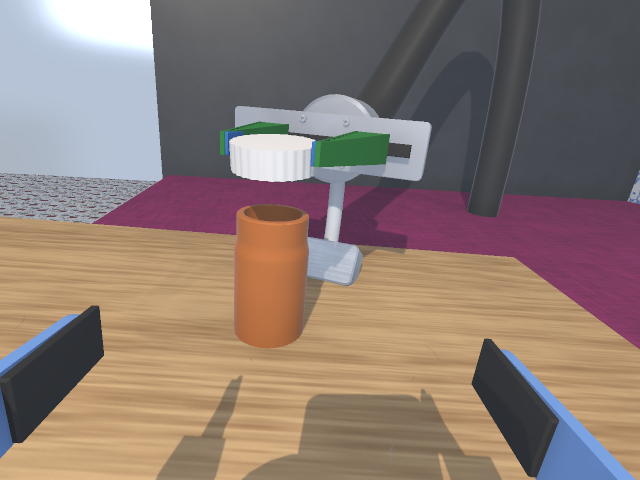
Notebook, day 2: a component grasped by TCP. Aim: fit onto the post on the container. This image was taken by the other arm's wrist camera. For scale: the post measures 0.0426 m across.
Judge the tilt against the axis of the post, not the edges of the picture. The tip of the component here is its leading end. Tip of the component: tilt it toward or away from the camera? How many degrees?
Toward, 6°
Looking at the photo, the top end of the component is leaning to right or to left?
left
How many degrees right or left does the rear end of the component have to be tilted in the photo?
3° right.
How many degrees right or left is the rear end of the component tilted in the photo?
3° left.
